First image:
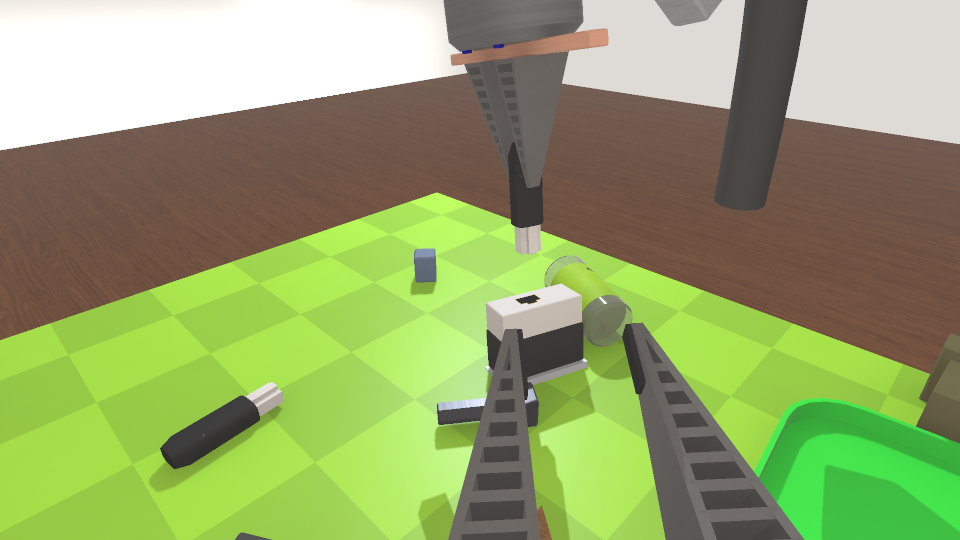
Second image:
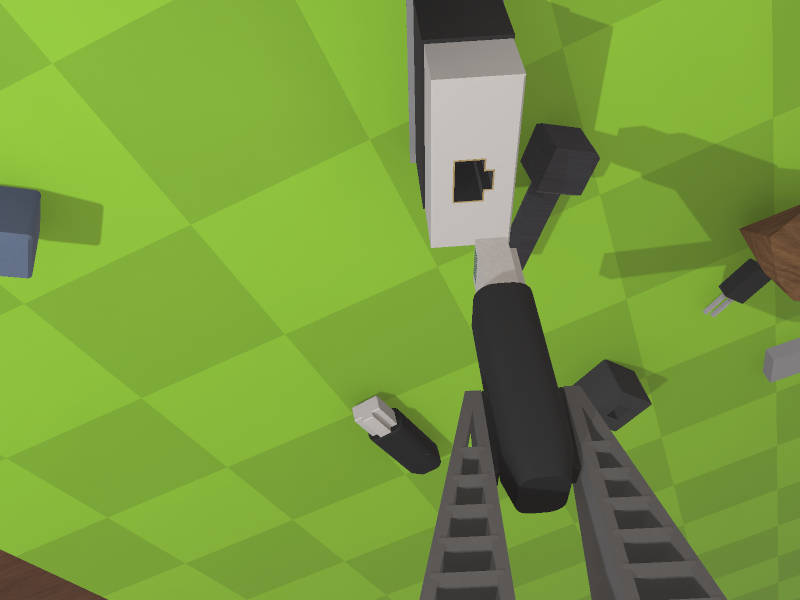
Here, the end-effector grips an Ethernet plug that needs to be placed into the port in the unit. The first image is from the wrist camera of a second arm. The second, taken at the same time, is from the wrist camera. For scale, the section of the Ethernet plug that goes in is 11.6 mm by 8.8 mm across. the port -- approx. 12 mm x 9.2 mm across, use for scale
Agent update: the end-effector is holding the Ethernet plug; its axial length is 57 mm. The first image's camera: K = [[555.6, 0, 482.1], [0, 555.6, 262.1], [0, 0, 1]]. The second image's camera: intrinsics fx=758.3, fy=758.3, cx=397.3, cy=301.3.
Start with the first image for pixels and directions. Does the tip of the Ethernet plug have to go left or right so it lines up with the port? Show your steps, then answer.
Tip at (528, 251), port at (527, 299)
Gap along the axis ≈ 27.8 mm
Pushed straight in, it lands at (530, 299)
Its miss has a component of 2.1 px right
Scale that way ≈ 1.85 px/mm
Offset = 2.1 / 1.85 = 1.1 mm
=> left

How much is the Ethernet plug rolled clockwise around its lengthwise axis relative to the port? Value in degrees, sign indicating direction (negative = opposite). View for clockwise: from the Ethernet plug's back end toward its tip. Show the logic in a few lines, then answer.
Across its tip, its midline runs from (518, 253) to (537, 248)
Matched to the port, that would run from (518, 253) to (537, 248)
So it's rolled about 0°
=> 0

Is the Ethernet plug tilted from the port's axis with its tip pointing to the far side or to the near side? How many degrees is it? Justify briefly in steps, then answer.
Tip at (528, 251)
30 mm back along its center line: (526, 195)
If it were straight, that would be at (526, 195)
The difference has a component of 0.0 px to the far side
At about 0.47 px/mm, that's 0.0 / 0.47 = 0.0 mm
Its back end leans asin(0.0 / 30) = 0° that way
=> 0°
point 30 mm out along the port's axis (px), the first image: (525, 247)
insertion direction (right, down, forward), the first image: [0.06, 0.93, 0.35]
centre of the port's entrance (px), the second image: (468, 181)
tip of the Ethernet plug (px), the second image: (489, 257)
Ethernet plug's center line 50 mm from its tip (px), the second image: (535, 460)
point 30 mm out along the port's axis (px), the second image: (488, 268)
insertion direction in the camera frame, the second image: [-0.07, -0.72, 0.69]
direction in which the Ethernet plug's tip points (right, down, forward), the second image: [-0.07, -0.72, 0.69]
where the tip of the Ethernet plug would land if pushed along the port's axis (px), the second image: (471, 177)

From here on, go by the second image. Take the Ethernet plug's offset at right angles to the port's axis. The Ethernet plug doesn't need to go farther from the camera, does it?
Yes, it does.

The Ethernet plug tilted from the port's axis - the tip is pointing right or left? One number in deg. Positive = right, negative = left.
0
